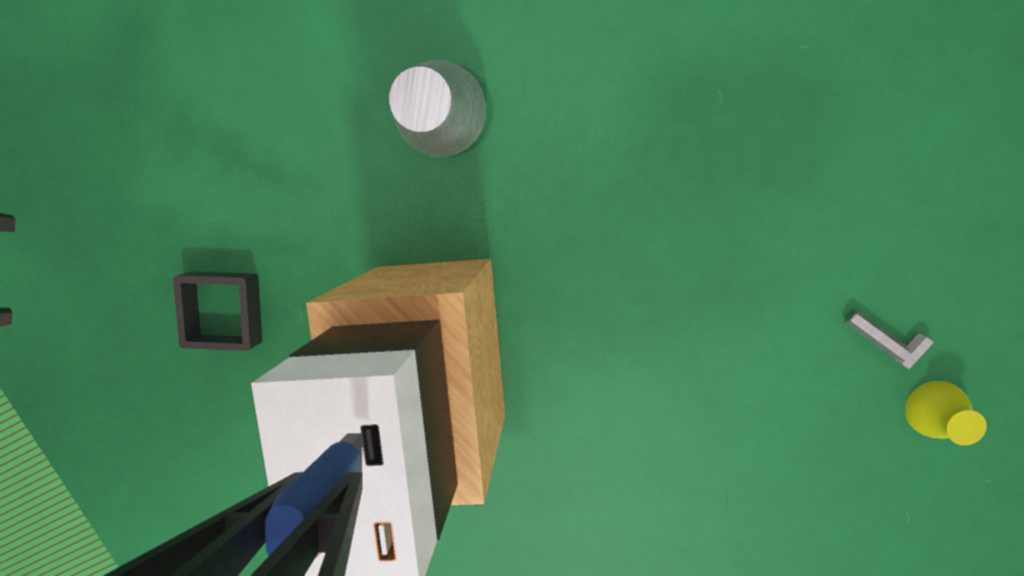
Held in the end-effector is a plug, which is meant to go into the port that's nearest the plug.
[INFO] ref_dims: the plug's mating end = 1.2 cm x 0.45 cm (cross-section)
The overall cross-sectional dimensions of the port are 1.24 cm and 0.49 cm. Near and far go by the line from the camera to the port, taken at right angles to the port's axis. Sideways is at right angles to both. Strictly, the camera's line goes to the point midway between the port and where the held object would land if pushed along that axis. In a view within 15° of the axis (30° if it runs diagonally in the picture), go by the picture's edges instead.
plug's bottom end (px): (354, 454)
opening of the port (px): (372, 445)
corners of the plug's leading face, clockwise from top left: (346, 432), (362, 432), (362, 475), (346, 475)
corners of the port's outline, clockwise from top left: (361, 426), (377, 425), (382, 464), (366, 465)
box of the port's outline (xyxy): [361, 425, 382, 465]
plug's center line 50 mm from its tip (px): (289, 530)
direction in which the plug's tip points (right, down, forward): [0.00, -0.03, 1.00]
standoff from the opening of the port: 10.4 mm
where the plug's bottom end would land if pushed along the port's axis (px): (366, 438)
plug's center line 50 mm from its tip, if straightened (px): (270, 567)
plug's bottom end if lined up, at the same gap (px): (360, 461)
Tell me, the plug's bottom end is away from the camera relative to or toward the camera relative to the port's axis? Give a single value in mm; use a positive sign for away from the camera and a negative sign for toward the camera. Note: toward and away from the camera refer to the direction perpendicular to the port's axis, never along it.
-0.9
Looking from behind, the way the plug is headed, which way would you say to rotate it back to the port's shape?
Counterclockwise.
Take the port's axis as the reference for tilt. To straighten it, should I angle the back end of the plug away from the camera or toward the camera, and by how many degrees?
Away from the camera, 10 degrees
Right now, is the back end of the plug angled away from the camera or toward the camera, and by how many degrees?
Toward the camera, 10 degrees
